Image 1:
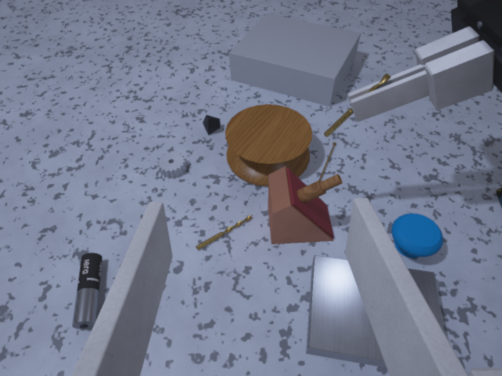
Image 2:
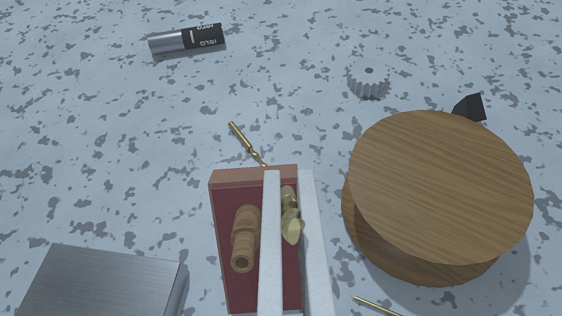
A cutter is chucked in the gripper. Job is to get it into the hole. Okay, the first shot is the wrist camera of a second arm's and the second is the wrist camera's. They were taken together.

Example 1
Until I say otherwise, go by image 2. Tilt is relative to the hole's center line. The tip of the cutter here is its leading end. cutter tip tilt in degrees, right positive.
2
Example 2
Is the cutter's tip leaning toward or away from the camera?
It's leaning away from the camera.
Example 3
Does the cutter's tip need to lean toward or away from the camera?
It needs to lean toward the camera.
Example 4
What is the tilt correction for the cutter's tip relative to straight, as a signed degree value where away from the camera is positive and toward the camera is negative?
-19°
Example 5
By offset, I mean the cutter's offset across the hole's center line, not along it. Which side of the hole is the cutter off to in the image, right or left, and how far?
Right, 15 mm
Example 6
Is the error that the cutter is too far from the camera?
No
